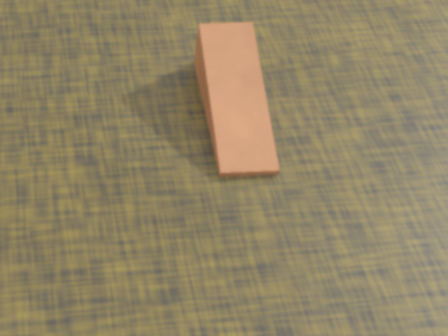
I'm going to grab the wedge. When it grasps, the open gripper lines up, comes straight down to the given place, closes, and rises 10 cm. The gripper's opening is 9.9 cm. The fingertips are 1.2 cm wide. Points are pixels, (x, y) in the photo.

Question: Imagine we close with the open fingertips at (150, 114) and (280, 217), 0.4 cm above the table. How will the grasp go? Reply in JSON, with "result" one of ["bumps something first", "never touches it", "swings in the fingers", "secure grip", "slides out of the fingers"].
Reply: {"result": "slides out of the fingers"}
